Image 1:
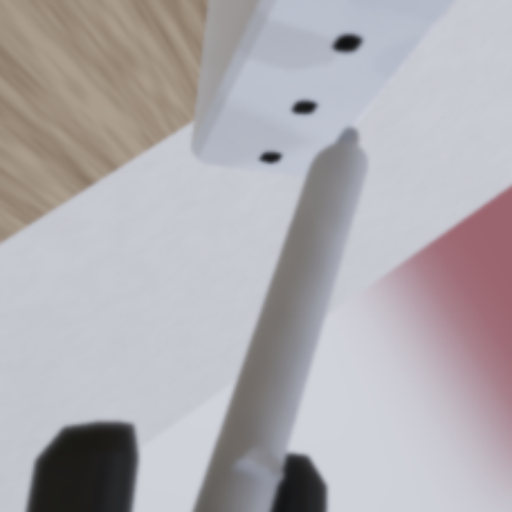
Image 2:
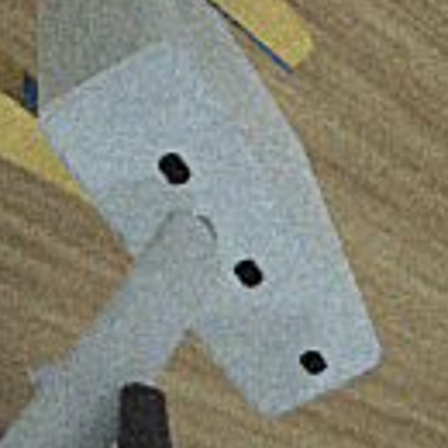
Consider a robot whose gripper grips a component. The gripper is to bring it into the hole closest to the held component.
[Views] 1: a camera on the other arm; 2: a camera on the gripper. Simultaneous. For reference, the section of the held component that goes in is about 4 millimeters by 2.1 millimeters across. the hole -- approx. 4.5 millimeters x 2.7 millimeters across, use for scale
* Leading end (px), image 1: [348, 135]
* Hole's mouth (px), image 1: [347, 43]
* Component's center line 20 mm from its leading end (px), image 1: [297, 299]
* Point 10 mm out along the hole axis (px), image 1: [345, 132]
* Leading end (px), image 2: [206, 226]
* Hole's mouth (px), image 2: [174, 169]
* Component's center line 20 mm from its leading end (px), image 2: [143, 321]
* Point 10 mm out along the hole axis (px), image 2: [184, 218]
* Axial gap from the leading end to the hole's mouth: 9.1 mm
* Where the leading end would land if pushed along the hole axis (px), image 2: [196, 181]
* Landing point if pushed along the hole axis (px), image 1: [350, 56]
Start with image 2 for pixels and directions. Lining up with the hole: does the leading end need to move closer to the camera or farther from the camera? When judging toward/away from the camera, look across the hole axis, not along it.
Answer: Closer
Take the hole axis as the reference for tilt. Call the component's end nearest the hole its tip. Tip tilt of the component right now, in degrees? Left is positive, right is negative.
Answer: -23°
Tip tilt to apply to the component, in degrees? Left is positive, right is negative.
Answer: +23°
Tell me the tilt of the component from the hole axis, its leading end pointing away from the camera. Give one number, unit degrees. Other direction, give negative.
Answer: 11
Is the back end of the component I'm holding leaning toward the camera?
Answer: Yes.
